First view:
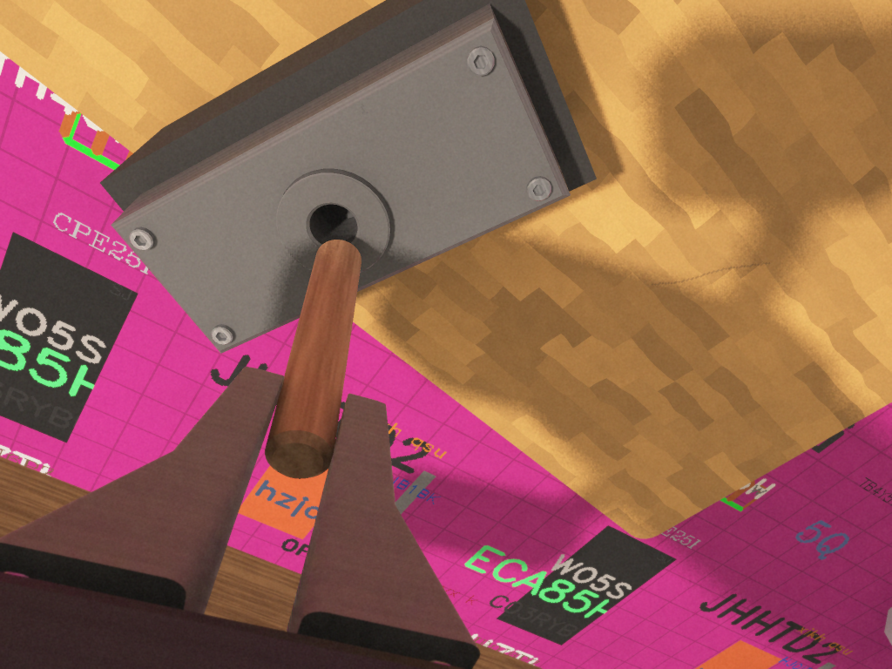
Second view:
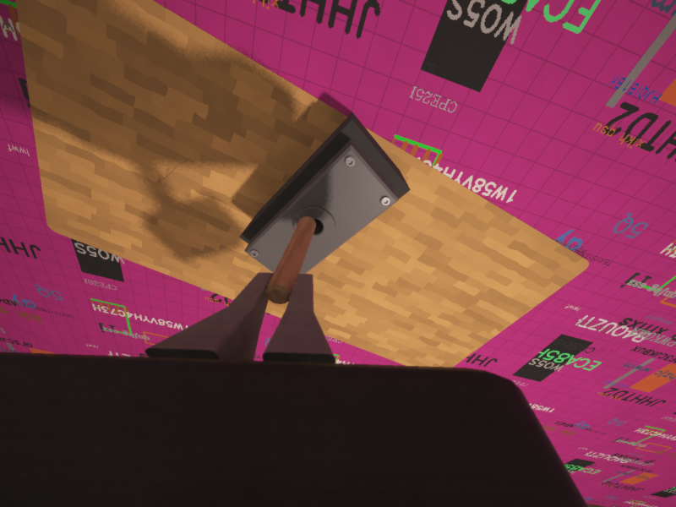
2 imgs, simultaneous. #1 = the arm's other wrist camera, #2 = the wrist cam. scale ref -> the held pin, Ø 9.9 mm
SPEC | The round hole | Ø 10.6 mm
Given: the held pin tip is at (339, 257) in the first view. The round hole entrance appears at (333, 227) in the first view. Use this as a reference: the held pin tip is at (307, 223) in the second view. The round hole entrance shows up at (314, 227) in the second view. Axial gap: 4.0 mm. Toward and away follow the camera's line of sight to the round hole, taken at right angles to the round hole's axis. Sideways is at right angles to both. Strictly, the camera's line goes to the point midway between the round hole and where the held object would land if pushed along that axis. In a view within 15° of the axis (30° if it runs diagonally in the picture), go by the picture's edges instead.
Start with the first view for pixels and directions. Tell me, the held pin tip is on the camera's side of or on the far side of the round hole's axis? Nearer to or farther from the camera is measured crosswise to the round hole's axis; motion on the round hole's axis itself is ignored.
Far side
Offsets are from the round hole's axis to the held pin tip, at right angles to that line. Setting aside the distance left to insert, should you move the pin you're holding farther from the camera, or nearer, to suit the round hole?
Nearer
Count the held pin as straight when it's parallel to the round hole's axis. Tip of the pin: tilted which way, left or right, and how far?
2° to the left
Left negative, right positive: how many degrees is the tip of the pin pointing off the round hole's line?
-2°
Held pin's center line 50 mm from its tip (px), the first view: (308, 407)
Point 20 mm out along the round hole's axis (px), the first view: (318, 271)
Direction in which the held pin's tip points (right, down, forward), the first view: [-0.04, -0.57, 0.82]
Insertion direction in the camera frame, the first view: [0.00, -0.56, 0.83]
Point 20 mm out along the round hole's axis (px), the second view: (309, 244)
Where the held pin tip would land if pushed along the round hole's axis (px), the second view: (308, 220)
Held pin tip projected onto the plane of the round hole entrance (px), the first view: (341, 248)
